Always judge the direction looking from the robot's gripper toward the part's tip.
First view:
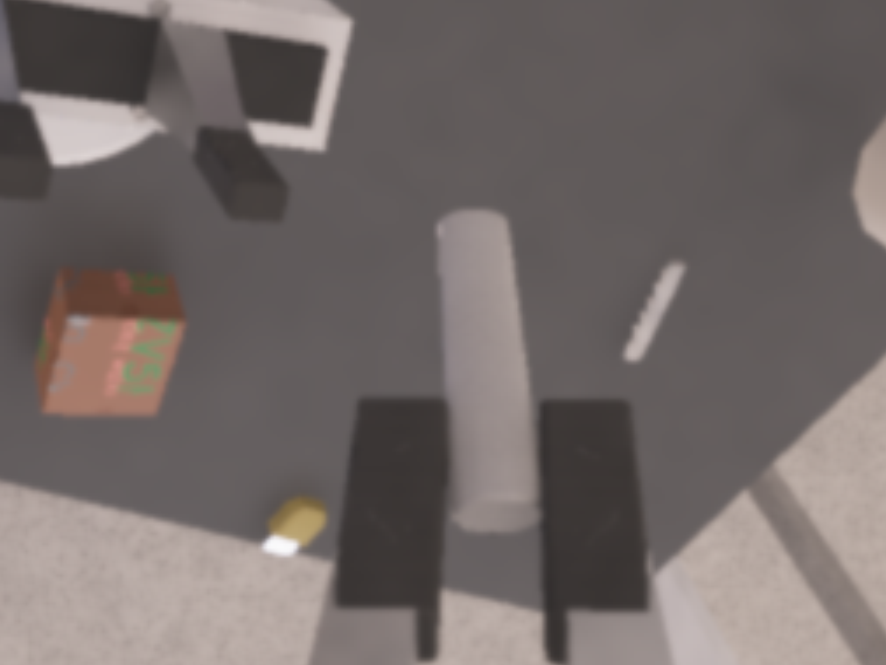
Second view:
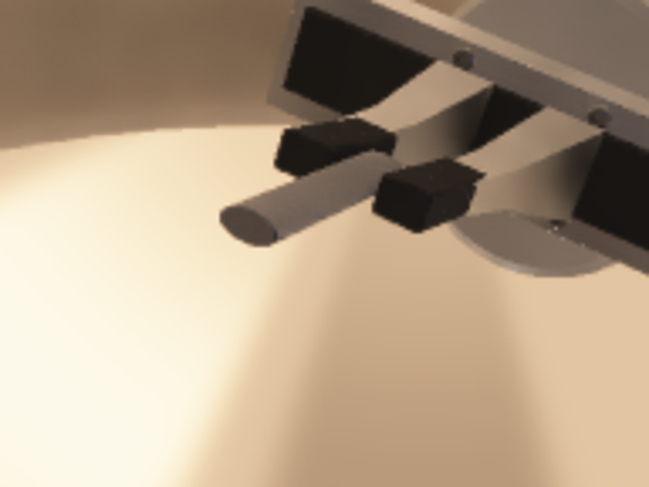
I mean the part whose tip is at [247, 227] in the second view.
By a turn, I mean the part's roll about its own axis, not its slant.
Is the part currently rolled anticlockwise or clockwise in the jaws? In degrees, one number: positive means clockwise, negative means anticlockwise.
0

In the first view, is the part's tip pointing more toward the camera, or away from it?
Away
